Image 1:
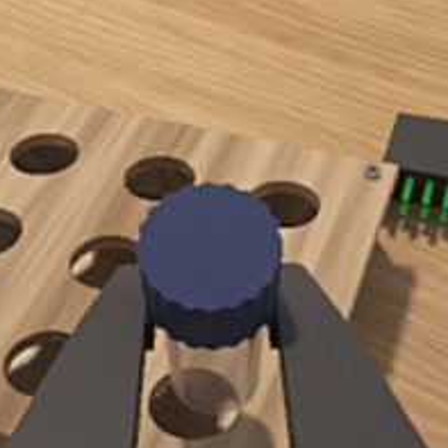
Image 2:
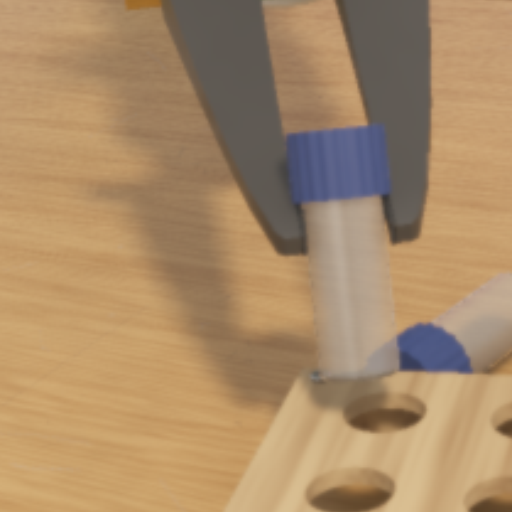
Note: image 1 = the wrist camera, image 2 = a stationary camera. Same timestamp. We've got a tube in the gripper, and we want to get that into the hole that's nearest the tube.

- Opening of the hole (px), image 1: (193, 402)
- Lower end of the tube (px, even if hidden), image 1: (215, 374)
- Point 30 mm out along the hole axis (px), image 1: (189, 291)
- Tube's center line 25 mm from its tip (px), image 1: (212, 318)
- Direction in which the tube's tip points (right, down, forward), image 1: [0.04, 0.47, 0.88]
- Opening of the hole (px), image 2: (384, 412)
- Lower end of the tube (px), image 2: (360, 376)
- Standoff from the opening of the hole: 8.6 mm
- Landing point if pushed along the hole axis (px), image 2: (363, 414)
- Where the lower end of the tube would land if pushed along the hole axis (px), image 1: (215, 403)

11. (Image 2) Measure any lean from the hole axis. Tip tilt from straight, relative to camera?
19° toward the camera.

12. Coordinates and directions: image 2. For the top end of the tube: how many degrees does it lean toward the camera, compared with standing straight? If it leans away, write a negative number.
-19°
